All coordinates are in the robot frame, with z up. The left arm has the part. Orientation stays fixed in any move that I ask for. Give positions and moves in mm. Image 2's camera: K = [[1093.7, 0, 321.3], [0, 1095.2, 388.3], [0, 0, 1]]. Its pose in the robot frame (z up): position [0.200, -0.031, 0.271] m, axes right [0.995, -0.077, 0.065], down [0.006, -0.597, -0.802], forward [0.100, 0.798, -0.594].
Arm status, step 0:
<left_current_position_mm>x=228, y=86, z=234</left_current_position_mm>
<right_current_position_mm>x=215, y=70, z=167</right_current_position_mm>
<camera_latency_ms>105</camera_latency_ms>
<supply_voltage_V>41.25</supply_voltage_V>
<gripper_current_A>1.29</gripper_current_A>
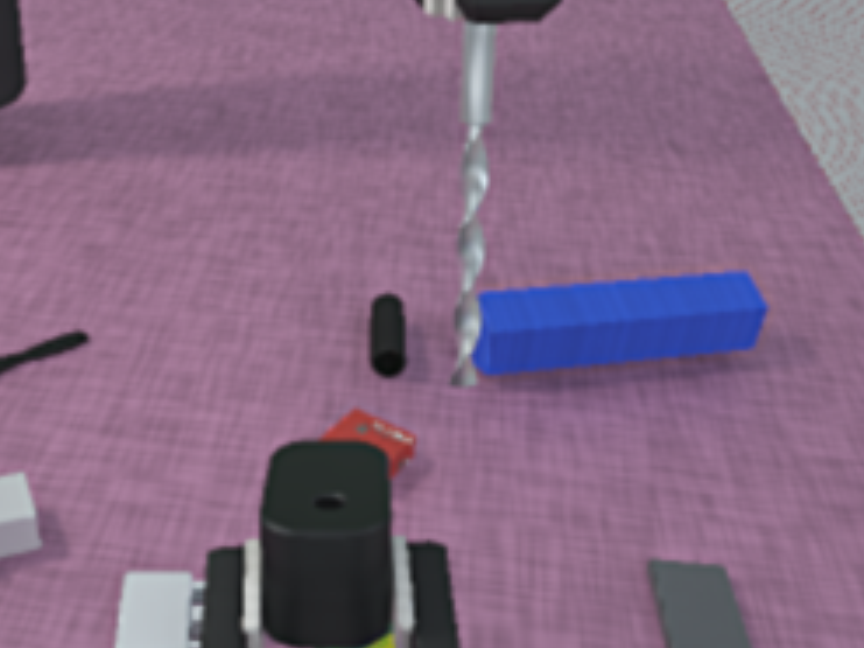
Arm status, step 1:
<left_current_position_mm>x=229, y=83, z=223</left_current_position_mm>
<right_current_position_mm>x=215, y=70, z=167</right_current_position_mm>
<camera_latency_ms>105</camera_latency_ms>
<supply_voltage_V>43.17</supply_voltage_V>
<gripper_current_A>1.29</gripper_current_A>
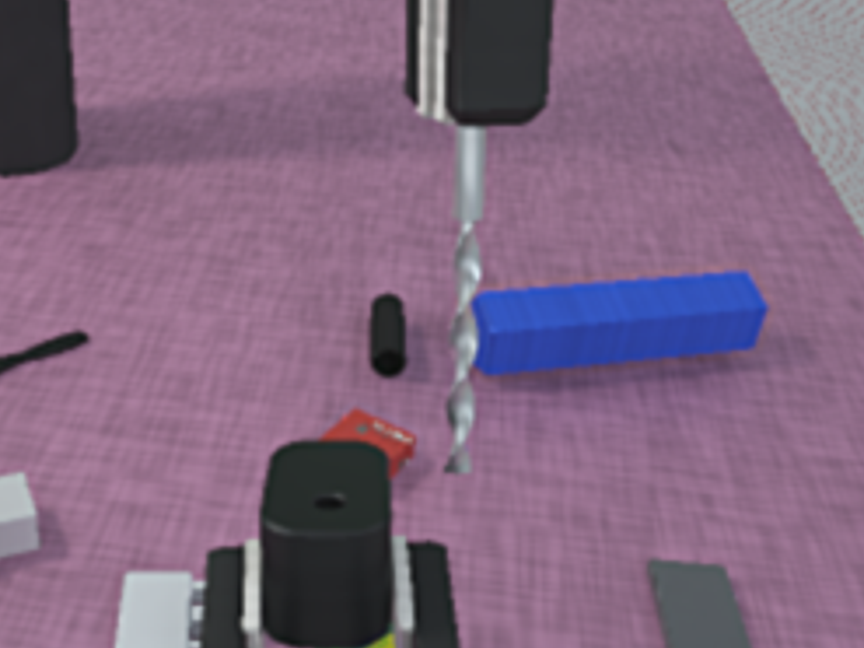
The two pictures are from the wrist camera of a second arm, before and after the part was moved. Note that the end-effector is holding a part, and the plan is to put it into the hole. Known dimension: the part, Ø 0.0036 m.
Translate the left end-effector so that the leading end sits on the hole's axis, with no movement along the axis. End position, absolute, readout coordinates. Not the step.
x=212, y=80, z=223
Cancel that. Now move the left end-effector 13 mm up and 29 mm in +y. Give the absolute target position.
x=229, y=112, z=236
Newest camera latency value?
105 ms
